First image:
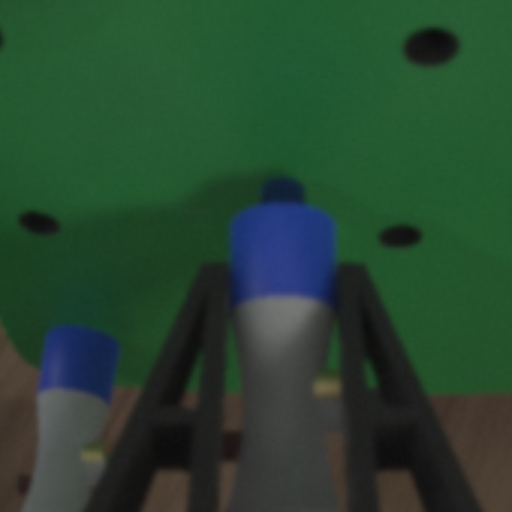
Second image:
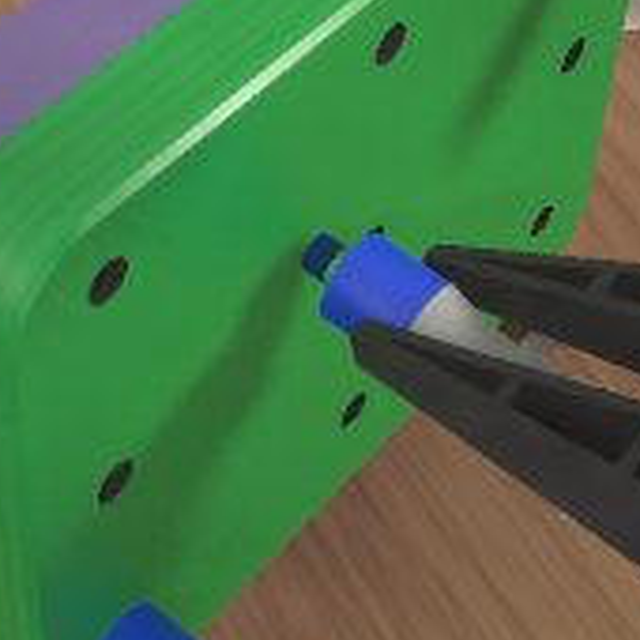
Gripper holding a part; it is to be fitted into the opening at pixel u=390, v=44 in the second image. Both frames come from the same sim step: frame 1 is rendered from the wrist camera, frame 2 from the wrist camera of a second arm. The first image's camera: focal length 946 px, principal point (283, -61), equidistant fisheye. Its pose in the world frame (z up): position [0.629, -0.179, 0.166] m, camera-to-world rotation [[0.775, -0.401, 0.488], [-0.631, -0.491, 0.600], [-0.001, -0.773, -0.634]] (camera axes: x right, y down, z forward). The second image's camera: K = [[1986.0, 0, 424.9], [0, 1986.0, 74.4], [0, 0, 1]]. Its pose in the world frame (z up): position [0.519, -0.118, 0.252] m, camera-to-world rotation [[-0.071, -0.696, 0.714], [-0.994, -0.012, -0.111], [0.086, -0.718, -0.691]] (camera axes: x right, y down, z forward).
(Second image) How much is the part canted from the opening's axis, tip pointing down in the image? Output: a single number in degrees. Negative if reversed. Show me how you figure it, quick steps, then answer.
Tip at (312, 250)
10 mm back along its center line: (382, 297)
If it were straight, that would be at (381, 294)
The difference has a component of 2.3 px down in the image
At about 8.91 px/mm, that's 2.3 / 8.91 = 0.3 mm
Its rear end leans asin(0.3 / 10) = 2° that way, so its tip points up in the image
Answer: -2
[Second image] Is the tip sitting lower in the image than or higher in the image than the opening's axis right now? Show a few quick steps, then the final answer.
Tip at (312, 250), opening at (390, 44)
Gap along the axis ≈ 1.8 mm
Pushed straight in, it lands at (300, 242)
Its miss has a component of 215.7 px down in the image
Scale that way ≈ 8.83 px/mm
Offset = 215.7 / 8.83 = 24.4 mm
Answer: lower
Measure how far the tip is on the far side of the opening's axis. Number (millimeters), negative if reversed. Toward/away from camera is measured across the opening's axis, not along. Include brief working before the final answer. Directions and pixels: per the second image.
The second image: tip at (312, 250), opening at (390, 44)
The first image: tip at (283, 187), opening at (431, 47)
Let g be the gap along the axis, d the offset away from the second image's camera, and s the offset downward in the second image
s ≈ 24.4 mm
In the second image it looks 4.1 mm out along the axis: 0.91 g + 0.4 d - 0.02 s = 4.1
In the first image it looks -18.1 mm across the axis (right is positive): 0.46 d - 0.89 s = -18.1
Solving: g = 1.6 mm, d = 7.9 mm
Answer: 7.9
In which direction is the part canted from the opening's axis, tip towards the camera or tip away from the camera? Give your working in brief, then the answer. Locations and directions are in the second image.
If it were straight, the part would be seen about 67° from end-on
It's seen about 72° from end-on
Its rear end leans 72 - 67 = 5° away from the camera, so its tip points towards the camera
Answer: towards
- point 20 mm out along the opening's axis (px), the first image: (449, 218)
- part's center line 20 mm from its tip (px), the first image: (283, 352)
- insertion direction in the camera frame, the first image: [0.03, -0.63, 0.77]
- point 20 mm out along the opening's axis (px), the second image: (537, 129)
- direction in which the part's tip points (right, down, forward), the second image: [-0.81, -0.50, 0.31]
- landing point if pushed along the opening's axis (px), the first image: (283, 174)
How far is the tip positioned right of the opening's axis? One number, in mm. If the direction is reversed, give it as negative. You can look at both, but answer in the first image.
-15.9
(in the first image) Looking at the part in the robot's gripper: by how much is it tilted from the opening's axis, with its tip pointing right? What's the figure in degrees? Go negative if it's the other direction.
-1
